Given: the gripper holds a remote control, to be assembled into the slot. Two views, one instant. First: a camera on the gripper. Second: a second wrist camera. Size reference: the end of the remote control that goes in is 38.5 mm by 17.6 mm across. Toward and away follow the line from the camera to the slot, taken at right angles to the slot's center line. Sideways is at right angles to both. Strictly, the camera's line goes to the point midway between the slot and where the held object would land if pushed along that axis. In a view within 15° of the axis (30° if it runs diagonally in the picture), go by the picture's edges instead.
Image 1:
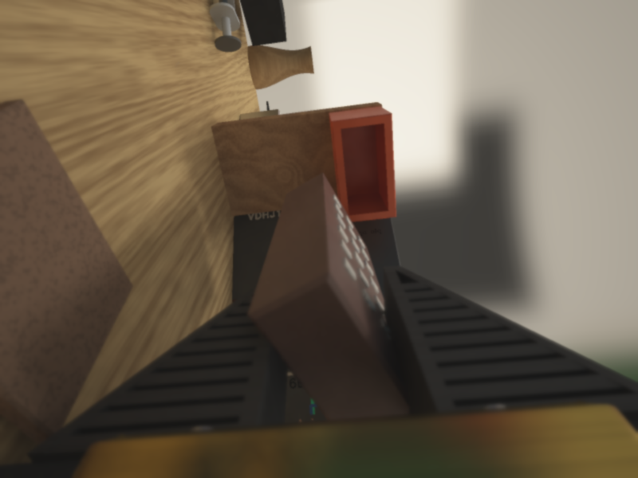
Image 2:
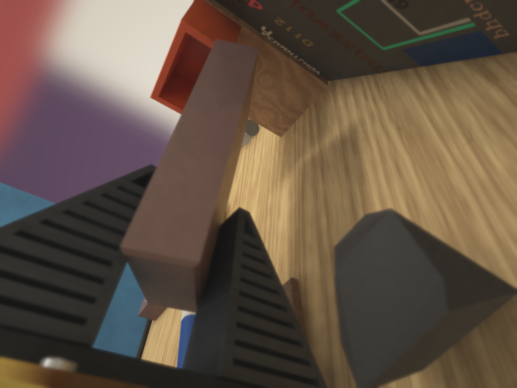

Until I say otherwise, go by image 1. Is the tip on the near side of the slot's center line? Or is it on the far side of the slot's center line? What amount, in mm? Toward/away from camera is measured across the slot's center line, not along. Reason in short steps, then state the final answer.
Image 1: tip at (327,220), slot at (365,171)
Image 2: tip at (234,83), slot at (187,77)
Let g be the gap along the axis, d the offset away from image 1's camera, and s the offset to the right in image 1
s ≈ -21.1 mm
In image 1 it looks 11.2 mm out along the axis: 0.28 g + 0.94 d + 0.21 s = 11.2
In image 2 it looks -8.3 mm out along the axis: 0.55 g - 0.82 d + 0.12 s = -8.3
Solving: g = 9.9 mm, d = 13.7 mm
=> far side, 13.7 mm
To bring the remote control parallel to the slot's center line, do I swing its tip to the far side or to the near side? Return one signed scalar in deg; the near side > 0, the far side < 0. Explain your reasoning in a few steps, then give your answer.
If it were straight, the remote control would be seen about 22° from end-on
It's seen about 18° from end-on
Its rear end leans 22 - 18 = 4° to the near side, so its tip points to the far side
=> 4
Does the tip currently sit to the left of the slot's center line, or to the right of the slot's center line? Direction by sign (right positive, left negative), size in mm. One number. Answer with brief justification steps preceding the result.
Tip at (327,220), slot at (365,171)
Gap along the axis ≈ 10.1 mm
Pushed straight in, it lands at (327,212)
Its miss has a component of 47.3 px left
Scale that way ≈ 2.24 px/mm
Offset = 47.3 / 2.24 = 21.1 mm
=> -21.1
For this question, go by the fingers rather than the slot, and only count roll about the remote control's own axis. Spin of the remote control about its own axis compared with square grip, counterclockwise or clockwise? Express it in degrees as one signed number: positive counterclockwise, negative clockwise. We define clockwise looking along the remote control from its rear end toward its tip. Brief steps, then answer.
Across its tip, its midline runs from (312,228) to (343,211)
Square in the fingers, that would run from (309,221) to (345,218)
So it's rolled about 25° counterclockwise
=> 25
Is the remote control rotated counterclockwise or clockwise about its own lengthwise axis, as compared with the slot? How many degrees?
counterclockwise, 23 deg
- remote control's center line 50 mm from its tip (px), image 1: (331,269)
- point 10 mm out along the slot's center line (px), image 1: (368,177)
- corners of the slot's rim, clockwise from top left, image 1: (340,128), (384,123), (388,211), (349,215)
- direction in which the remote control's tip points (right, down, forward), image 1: [0.00, -0.35, 0.94]
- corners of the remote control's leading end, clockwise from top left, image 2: (219,40), (256,48), (246,118), (216,112)
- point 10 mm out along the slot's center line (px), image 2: (182,88)
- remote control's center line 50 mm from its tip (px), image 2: (208,163)
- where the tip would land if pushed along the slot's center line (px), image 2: (237,72)
